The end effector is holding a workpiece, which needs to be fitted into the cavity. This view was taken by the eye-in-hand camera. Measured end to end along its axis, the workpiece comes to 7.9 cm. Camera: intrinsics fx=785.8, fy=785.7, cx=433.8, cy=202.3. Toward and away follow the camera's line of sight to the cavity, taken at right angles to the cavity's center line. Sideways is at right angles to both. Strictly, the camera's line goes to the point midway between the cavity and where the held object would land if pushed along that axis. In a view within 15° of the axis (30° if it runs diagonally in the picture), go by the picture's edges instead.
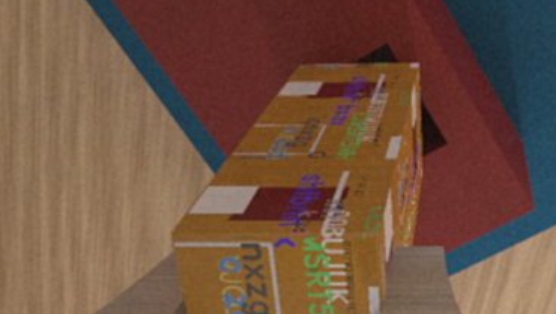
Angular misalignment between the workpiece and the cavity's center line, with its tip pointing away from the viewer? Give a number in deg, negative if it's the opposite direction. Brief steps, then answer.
Tip at (363, 119)
50 mm back along its center line: (324, 221)
If it were straight, that would be at (324, 221)
The difference has a component of 0.0 px toward the viewer
At about 5.61 px/mm, that's 0.0 / 5.61 = 0.0 mm
Its rear end leans asin(0.0 / 50) = 0° that way
=> 0
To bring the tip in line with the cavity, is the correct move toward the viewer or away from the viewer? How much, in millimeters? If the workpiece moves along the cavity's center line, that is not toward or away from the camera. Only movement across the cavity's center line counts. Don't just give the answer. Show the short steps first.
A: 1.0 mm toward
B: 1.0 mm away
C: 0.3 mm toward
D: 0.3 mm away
Tip at (363, 119), cavity at (367, 122)
Gap along the axis ≈ 2.2 mm
Pushed straight in, it lands at (364, 116)
Its miss has a component of 4.2 px toward the viewer
Scale that way ≈ 4.31 px/mm
Offset = 4.2 / 4.31 = 1.0 mm
=> B
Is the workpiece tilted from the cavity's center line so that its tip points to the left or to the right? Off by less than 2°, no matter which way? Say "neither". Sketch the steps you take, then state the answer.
Tip at (363, 119)
50 mm back along its center line: (324, 221)
If it were straight, that would be at (324, 221)
The difference has a component of 0.0 px to the right
At about 6.38 px/mm, that's 0.0 / 6.38 = 0.0 mm
Its rear end leans asin(0.0 / 50) = 0° that way
=> neither
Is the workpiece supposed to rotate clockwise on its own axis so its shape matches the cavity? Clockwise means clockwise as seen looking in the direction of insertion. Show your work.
Across its tip, its midline runs from (307, 120) to (418, 119)
Matched to the cavity, that would run from (317, 145) to (410, 93)
So it's rolled about 29° clockwise
=> No
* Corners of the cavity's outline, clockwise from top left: (286, 100), (387, 42), (448, 143), (350, 195)
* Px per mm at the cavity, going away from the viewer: 4.3
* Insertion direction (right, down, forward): [0.04, -0.42, 0.91]
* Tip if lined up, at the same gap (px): (366, 125)
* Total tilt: 0°
